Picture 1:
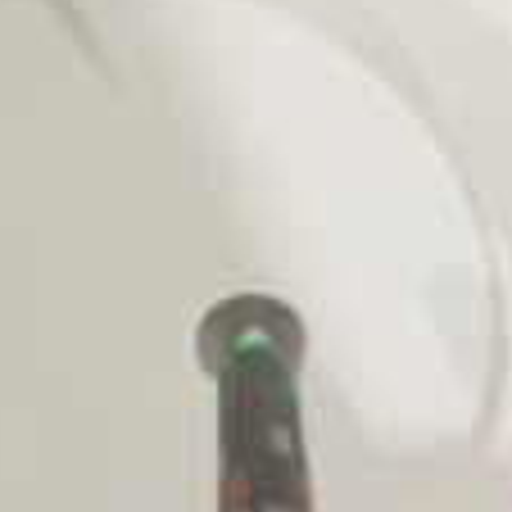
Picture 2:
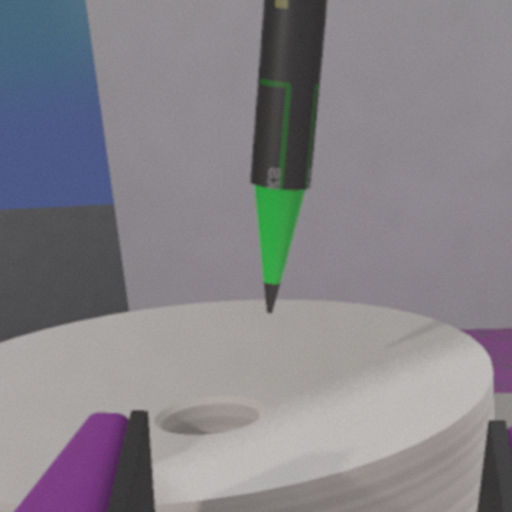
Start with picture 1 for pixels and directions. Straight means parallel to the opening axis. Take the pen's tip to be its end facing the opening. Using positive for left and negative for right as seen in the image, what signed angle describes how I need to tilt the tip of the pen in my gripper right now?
-2°

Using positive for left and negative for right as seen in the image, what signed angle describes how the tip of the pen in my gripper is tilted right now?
2°

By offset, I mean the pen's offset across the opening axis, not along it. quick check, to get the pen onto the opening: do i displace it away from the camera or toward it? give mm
away from the camera, 11.6 mm

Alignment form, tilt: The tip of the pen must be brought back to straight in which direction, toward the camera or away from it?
The tip must be brought back 10° toward the camera.

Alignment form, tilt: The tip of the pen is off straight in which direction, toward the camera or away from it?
The tip is off straight by 10° away from the camera.
